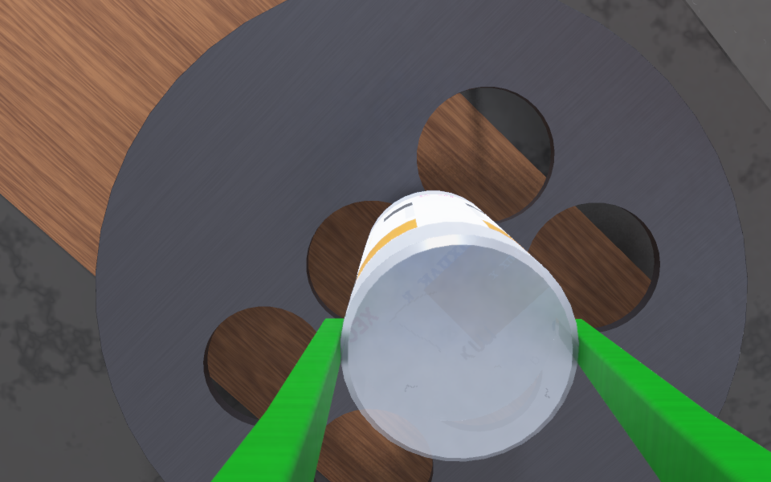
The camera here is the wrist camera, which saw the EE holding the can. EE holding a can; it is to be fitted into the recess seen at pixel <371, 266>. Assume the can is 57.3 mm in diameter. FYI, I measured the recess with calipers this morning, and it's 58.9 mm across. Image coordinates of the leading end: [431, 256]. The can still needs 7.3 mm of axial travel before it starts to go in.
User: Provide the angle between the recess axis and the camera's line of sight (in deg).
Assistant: 12
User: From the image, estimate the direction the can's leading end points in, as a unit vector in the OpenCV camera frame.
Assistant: [0.03, -0.17, 0.98]
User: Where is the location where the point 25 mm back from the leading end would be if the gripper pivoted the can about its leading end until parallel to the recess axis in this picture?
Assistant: [435, 269]
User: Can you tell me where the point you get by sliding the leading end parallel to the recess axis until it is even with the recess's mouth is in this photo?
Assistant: [431, 253]
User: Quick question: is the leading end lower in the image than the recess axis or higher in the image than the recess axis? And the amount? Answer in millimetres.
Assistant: 6.0 mm higher
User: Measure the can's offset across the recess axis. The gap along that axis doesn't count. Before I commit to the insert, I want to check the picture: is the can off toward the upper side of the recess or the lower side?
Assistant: It's off toward the upper side in the picture.
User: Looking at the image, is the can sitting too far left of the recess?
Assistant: No
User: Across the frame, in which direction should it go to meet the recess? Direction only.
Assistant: left
